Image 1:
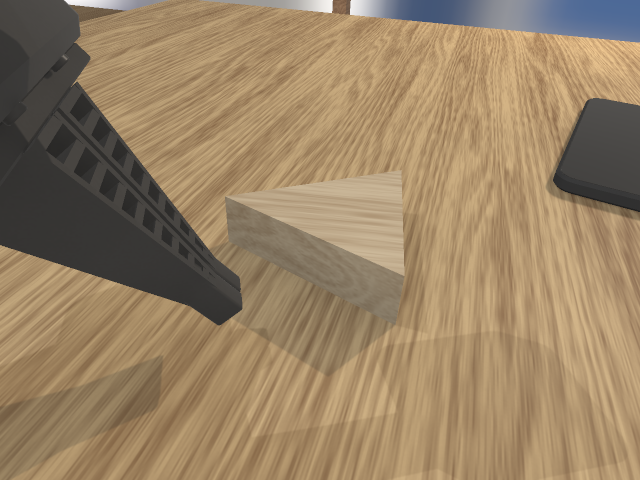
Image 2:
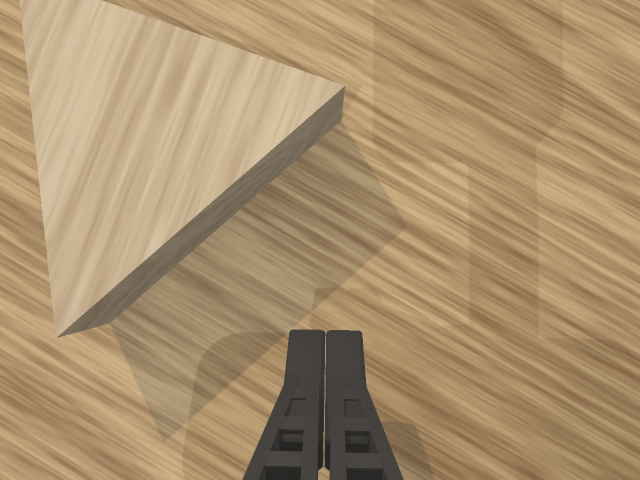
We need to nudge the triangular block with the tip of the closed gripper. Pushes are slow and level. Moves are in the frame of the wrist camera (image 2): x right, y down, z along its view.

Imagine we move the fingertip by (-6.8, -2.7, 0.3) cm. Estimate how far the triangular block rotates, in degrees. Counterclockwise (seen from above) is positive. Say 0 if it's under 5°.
-40
